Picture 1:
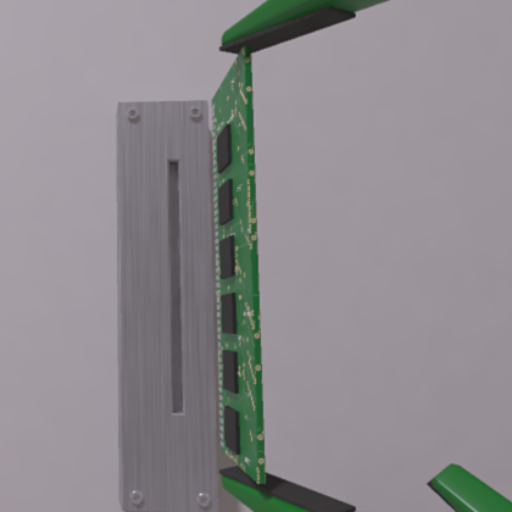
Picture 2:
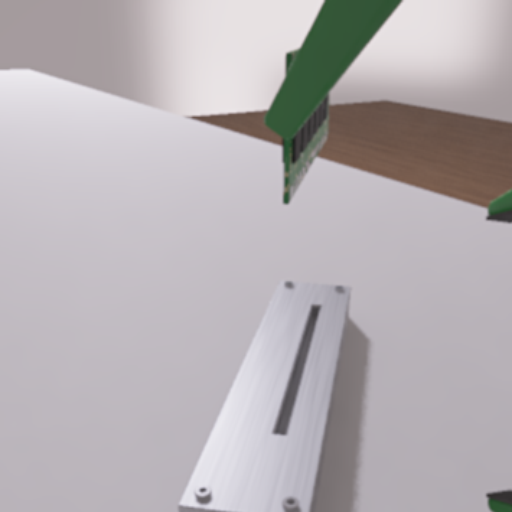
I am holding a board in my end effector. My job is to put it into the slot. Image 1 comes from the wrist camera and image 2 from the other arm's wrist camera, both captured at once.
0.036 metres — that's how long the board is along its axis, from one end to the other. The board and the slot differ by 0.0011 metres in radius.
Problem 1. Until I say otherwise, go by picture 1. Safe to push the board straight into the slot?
Yes. It's lined up and straight, so slide it straight in.

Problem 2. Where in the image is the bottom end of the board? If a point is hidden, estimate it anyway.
x=218, y=269

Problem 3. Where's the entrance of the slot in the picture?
x=176, y=284

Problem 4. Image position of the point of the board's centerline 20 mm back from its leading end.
x=236, y=262

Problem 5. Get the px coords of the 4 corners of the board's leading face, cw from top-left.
x=211, y=108, x=217, y=108, x=226, y=440, x=220, y=440

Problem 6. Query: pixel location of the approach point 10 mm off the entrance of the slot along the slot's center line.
x=180, y=282

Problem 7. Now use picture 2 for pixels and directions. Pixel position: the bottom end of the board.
x=309, y=164

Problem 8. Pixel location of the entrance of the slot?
x=301, y=357

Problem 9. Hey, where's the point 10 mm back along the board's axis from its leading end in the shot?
x=310, y=133

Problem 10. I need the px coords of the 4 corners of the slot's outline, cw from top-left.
x=312, y=305, x=320, y=305, x=285, y=433, x=274, y=432

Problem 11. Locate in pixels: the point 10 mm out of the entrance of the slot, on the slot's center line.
x=302, y=335

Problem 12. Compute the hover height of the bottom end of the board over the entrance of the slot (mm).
74.4

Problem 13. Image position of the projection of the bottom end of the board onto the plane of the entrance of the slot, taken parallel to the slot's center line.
x=302, y=358

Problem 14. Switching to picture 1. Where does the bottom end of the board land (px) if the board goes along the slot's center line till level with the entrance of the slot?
x=176, y=285
